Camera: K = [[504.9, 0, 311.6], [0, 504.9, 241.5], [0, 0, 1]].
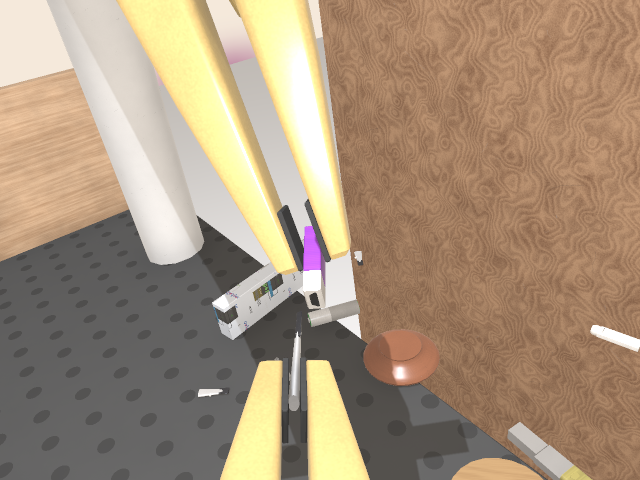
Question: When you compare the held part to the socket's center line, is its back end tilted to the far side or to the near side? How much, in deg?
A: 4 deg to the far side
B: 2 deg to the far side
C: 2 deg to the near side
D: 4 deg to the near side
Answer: D

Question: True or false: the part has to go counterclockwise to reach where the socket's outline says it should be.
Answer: True.

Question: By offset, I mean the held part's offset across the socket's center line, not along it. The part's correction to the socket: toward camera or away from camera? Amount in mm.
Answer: Toward camera, 8.7 mm.

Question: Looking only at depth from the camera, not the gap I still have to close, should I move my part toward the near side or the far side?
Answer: Toward the near side.

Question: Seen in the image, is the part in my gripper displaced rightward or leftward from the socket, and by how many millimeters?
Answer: Leftward, 4.2 mm

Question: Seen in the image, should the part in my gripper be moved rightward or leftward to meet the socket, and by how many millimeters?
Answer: Rightward, 4.2 mm
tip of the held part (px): (299, 316)
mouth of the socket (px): (314, 299)
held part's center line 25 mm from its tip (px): (294, 396)
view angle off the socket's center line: 57 deg
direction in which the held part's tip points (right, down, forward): [0.04, -0.72, 0.69]
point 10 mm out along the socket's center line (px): (313, 331)
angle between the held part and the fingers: 18 deg
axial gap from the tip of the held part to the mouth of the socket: 0.3 mm
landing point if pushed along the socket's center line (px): (299, 315)
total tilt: 4 deg
